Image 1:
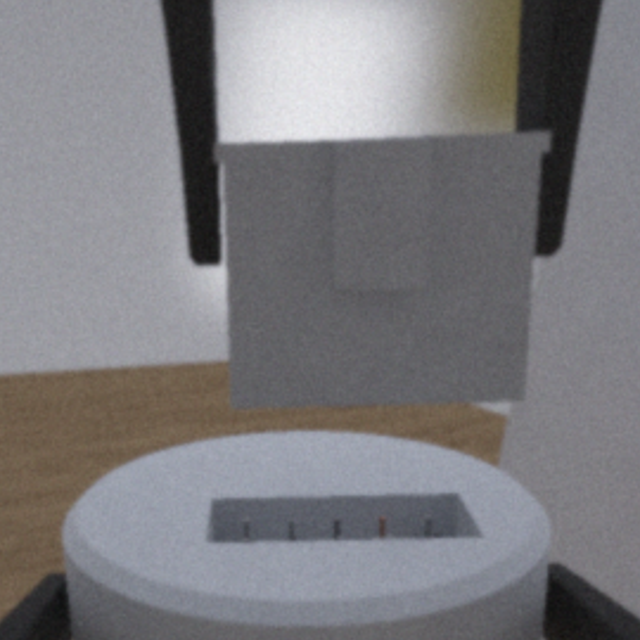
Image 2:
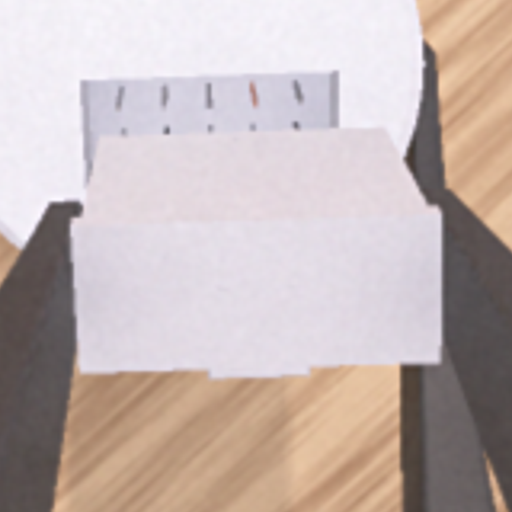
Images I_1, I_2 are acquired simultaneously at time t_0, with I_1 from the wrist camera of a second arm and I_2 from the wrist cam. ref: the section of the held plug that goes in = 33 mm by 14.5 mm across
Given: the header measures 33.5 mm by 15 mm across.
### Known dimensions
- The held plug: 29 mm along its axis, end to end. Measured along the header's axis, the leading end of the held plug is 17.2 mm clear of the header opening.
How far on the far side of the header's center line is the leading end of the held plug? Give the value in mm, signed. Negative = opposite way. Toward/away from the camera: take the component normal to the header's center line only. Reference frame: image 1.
-2
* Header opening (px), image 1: (339, 516)
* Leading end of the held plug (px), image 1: (369, 390)
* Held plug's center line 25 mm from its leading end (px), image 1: (372, 173)
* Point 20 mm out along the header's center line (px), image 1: (339, 364)
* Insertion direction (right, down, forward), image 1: [0.03, 0.95, 0.31]
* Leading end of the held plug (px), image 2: (243, 190)
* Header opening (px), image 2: (210, 131)
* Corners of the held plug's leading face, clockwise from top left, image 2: (99, 135), (384, 126), (385, 243), (105, 252)
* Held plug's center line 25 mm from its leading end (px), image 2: (255, 278)
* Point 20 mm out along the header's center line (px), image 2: (214, 183)
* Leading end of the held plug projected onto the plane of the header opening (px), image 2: (237, 145)
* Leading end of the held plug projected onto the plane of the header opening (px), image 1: (367, 522)
